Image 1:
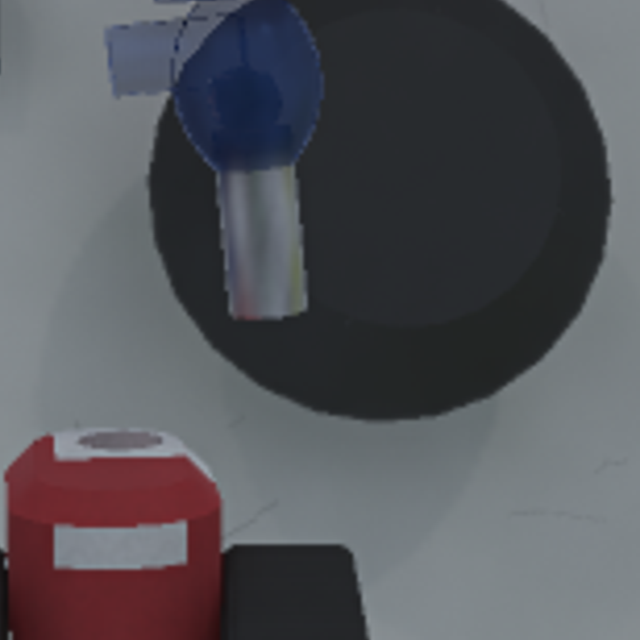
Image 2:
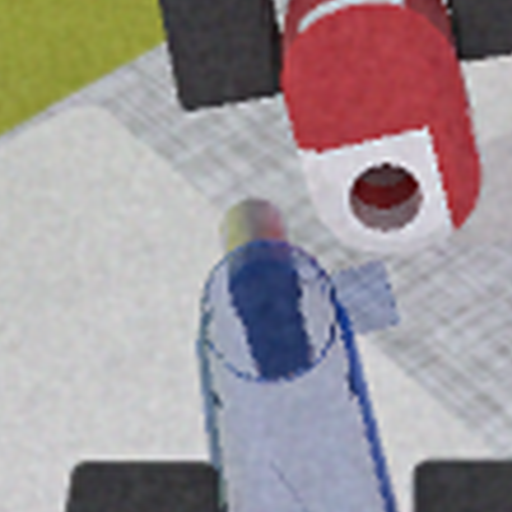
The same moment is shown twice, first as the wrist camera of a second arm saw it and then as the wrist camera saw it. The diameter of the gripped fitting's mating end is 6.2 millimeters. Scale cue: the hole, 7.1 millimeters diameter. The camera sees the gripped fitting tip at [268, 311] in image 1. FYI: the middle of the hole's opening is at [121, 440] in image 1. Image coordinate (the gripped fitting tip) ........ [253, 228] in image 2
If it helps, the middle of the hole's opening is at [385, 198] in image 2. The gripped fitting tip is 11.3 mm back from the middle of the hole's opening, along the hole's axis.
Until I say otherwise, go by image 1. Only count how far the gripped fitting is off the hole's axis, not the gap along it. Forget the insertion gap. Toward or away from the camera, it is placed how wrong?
Too much toward the camera

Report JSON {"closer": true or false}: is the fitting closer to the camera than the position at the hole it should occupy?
{"closer": true}

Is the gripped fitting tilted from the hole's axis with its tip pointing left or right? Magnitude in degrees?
5° right
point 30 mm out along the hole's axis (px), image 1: [116, 75]
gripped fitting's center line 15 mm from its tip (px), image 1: [251, 125]
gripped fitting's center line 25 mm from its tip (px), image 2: [275, 343]
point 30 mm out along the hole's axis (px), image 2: [395, 336]
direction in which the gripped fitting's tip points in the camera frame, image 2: [-0.07, -0.50, 0.86]
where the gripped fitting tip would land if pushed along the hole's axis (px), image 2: [255, 180]
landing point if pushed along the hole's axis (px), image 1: [268, 450]

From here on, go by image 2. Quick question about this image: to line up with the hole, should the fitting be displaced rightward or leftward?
It should be displaced rightward.

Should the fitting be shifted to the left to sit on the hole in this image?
No
